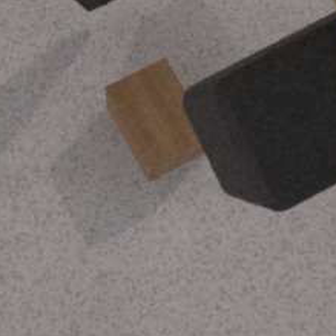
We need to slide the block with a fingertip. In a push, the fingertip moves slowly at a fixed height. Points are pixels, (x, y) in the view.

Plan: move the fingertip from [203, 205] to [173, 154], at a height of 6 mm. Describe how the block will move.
It slides along with almost no turn.
